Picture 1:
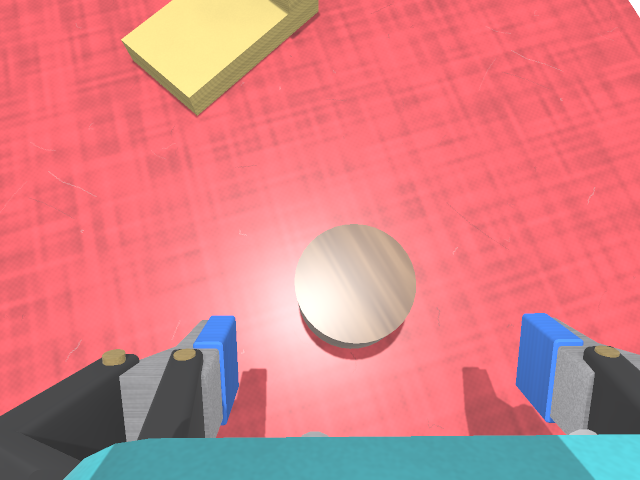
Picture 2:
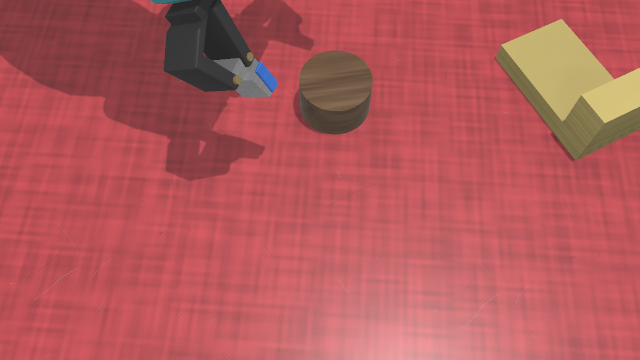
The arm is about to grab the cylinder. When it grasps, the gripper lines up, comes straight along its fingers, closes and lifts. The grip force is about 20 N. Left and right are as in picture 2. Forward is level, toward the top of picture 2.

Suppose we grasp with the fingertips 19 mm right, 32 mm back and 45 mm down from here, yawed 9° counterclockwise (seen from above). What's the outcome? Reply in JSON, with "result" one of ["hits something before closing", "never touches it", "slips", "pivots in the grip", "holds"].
{"result": "hits something before closing"}
